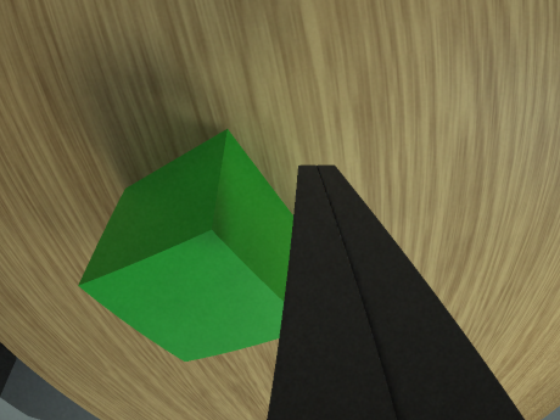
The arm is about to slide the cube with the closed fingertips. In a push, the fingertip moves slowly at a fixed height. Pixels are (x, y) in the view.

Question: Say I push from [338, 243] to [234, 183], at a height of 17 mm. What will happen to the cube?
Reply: It slides, and turns counterclockwise by about 35° (seen from above).
